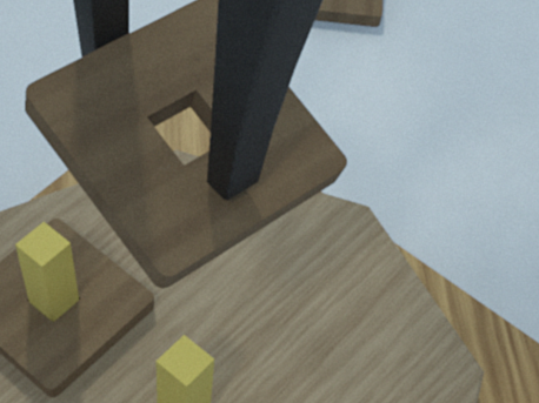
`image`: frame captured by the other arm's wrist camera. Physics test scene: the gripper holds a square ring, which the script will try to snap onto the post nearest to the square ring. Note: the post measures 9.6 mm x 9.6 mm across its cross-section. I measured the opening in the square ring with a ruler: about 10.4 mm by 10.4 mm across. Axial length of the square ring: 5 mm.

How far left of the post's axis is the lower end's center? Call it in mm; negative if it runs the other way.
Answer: 1
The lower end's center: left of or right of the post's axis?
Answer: left
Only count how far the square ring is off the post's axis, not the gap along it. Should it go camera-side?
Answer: Yes.
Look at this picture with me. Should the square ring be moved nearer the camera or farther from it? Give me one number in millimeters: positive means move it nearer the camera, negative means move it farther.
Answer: +4 mm
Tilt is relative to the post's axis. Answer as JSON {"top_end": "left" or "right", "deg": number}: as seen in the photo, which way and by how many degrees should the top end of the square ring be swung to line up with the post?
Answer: {"top_end": "left", "deg": 10.1}
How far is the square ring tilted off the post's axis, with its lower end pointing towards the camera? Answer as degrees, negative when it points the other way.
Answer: -10.0
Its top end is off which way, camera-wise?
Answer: Toward the camera.
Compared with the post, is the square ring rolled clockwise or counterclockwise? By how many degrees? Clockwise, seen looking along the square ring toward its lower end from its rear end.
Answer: clockwise, 9.5°
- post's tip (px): (185, 360)
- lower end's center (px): (184, 143)
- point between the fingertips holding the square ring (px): (166, 121)
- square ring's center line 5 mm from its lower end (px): (189, 128)
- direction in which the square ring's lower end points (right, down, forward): [-0.20, 0.34, 0.92]
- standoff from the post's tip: 72 mm
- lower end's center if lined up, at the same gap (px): (191, 160)
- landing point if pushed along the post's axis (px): (180, 345)
